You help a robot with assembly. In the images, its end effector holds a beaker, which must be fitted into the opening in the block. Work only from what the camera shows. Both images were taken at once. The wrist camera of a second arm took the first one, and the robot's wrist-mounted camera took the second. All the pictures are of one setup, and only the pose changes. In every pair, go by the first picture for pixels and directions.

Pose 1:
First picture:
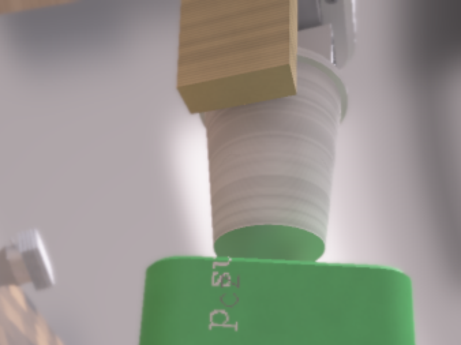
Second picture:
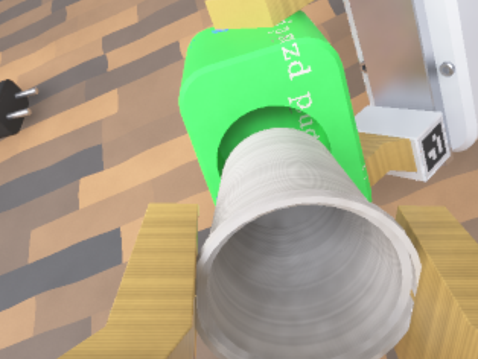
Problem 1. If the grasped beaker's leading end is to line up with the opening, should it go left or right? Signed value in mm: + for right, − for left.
0.0
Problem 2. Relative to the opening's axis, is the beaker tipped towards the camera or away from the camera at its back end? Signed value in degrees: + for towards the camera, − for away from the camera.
0.0
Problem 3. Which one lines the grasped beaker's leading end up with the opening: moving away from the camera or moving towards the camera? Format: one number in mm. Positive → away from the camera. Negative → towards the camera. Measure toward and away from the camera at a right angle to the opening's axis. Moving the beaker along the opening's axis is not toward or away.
0.0
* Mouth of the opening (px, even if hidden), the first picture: [267, 295]

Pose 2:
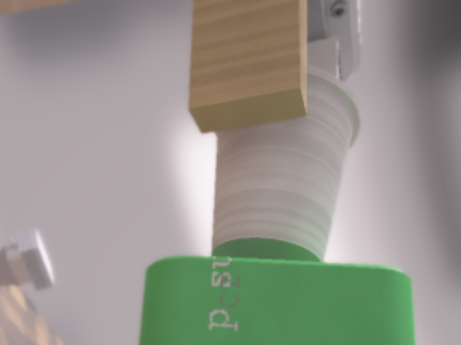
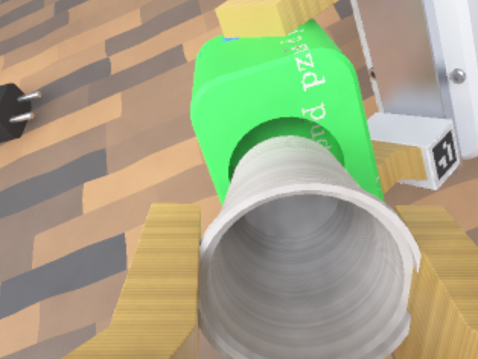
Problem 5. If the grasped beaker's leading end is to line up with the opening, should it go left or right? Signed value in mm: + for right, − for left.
0.5
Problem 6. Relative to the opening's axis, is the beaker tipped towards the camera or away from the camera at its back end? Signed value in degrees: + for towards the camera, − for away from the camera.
-2.0
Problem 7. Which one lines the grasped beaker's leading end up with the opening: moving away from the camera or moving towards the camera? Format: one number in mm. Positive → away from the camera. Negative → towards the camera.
-0.7
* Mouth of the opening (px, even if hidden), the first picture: [267, 295]
